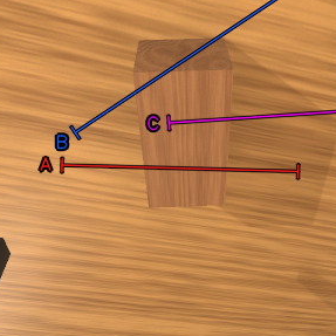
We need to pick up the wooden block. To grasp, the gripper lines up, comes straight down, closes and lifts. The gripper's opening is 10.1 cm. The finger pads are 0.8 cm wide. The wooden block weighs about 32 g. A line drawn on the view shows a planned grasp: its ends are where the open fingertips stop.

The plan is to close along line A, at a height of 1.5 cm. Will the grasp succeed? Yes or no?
Yes
